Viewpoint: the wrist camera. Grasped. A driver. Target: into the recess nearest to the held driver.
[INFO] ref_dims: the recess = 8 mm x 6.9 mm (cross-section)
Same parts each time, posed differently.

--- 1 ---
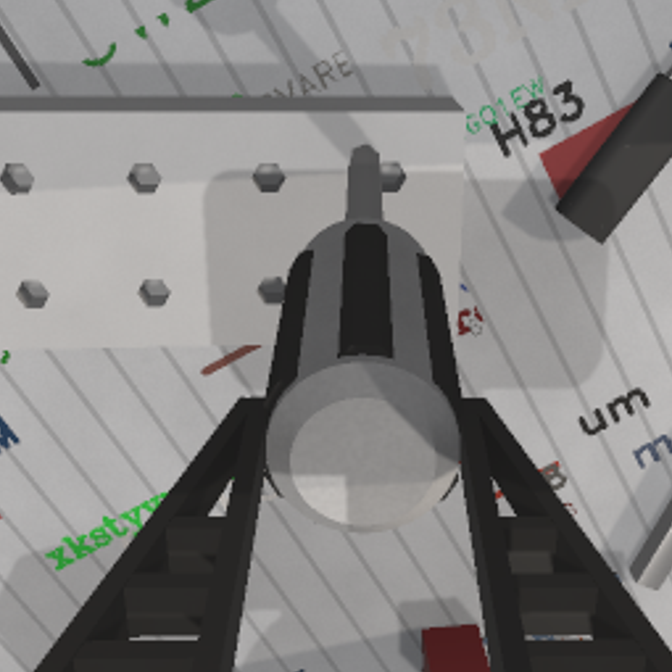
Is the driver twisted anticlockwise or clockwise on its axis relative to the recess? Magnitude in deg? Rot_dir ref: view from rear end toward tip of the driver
21° anticlockwise
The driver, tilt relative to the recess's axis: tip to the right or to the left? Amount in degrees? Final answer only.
4° right
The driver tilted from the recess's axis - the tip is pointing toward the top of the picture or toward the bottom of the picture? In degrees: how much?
1° up
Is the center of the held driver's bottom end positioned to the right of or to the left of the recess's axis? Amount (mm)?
6.1 mm left
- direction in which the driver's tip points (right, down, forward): [-0.03, -0.46, 0.89]

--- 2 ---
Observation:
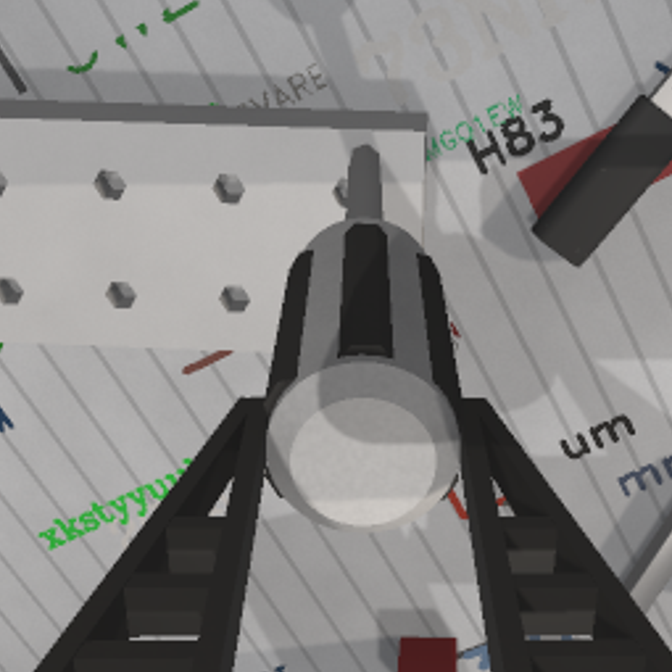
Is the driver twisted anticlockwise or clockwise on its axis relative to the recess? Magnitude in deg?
21° anticlockwise
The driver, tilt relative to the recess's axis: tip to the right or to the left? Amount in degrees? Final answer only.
5° left
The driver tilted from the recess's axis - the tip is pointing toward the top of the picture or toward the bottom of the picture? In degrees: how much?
0°
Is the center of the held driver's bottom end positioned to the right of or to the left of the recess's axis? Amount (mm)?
3.9 mm right
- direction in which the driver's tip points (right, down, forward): [-0.03, -0.46, 0.89]
